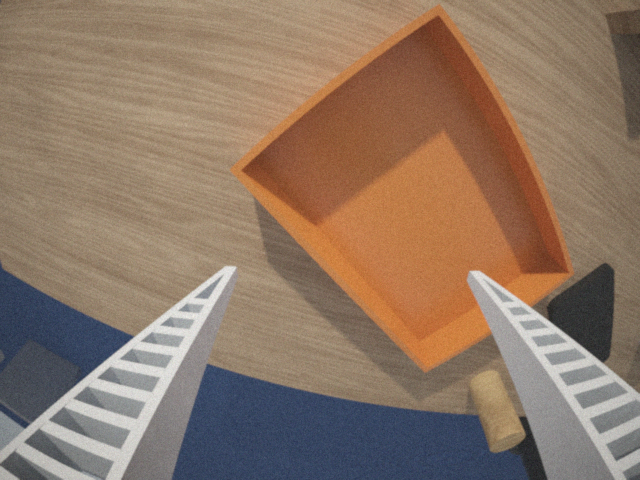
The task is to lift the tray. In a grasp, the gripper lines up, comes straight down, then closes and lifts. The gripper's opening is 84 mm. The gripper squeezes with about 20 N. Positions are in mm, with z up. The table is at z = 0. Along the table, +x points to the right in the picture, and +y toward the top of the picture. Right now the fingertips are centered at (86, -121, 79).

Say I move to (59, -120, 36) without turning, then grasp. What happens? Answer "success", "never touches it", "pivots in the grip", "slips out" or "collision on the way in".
never touches it

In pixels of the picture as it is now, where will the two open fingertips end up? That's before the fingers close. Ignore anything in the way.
(207, 223) and (381, 226)

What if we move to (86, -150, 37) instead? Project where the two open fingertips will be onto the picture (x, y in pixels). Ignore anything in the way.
(265, 276) and (427, 279)

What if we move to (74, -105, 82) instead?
(195, 236) and (448, 241)
